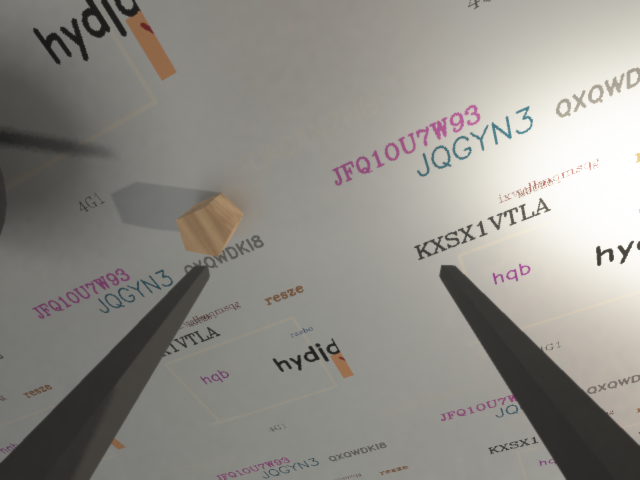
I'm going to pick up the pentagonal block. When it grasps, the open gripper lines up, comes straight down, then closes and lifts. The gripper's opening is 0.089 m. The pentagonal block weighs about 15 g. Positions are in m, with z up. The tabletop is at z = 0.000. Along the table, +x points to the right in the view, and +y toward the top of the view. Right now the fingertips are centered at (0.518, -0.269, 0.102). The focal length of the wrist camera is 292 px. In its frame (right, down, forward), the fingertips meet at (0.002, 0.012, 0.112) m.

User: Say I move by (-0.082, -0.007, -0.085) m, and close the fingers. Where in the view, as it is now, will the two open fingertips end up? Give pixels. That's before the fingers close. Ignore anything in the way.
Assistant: (132, 212) and (266, 212)

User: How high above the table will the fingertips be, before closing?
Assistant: 0.017 m

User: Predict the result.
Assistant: It's held firmly, and lifts cleanly.
